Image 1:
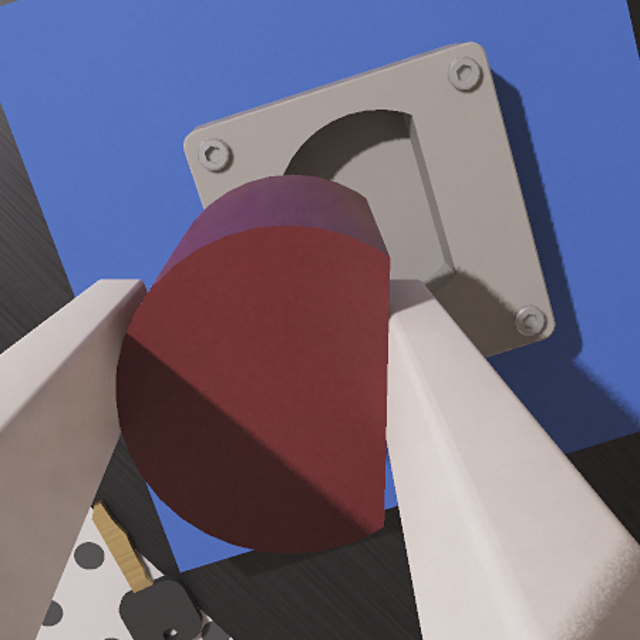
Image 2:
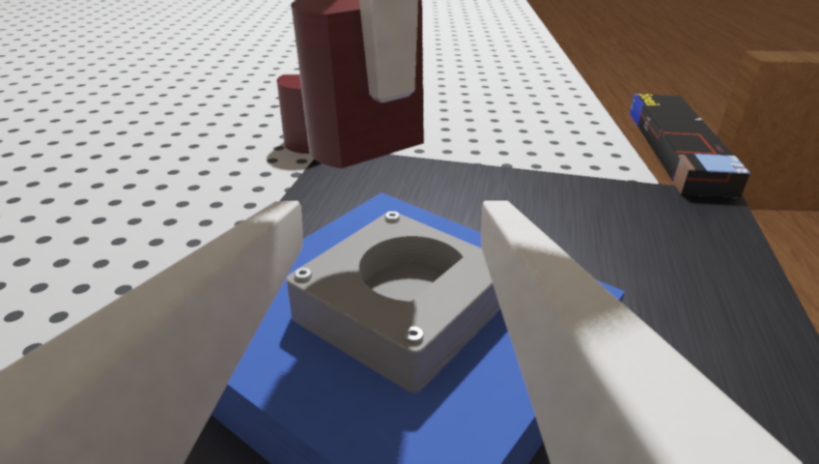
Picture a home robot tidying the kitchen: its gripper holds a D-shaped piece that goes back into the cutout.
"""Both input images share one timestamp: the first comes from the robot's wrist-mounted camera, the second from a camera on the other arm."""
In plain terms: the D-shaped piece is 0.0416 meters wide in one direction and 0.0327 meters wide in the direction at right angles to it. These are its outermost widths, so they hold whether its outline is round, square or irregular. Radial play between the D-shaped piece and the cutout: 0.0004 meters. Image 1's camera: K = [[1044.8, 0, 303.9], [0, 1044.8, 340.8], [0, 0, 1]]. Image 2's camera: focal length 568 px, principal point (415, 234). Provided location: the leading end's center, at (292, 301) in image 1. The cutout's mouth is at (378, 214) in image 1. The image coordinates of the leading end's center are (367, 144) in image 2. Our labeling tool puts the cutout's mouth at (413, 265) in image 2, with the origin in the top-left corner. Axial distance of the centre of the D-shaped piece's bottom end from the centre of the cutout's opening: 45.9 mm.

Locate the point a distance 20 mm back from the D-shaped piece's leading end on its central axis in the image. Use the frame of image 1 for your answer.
(291, 333)
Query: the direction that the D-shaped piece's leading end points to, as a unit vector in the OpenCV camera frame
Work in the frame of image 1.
[0.00, -0.27, 0.96]
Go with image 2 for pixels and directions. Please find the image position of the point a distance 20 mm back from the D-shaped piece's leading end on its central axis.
(363, 90)
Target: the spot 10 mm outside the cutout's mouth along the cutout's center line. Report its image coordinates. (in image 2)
(413, 244)
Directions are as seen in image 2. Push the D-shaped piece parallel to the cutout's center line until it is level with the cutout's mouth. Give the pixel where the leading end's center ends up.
(370, 249)
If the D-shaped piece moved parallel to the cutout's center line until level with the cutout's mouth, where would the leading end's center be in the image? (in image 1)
(285, 252)
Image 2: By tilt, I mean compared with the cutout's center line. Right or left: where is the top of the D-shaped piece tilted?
left
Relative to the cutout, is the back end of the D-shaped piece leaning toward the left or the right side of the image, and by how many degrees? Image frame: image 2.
Toward the left side, 2 degrees
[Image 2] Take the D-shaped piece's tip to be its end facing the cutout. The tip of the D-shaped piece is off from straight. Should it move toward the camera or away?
away
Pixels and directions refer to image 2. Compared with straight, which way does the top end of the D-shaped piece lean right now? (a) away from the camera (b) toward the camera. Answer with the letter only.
a
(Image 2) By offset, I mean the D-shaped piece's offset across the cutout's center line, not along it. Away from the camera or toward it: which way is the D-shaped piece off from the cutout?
away
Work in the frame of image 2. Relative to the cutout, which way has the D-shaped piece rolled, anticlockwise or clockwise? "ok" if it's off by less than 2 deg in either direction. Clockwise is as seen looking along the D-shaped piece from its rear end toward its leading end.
Clockwise
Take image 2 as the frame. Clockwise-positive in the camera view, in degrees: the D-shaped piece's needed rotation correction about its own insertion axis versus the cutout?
-17°
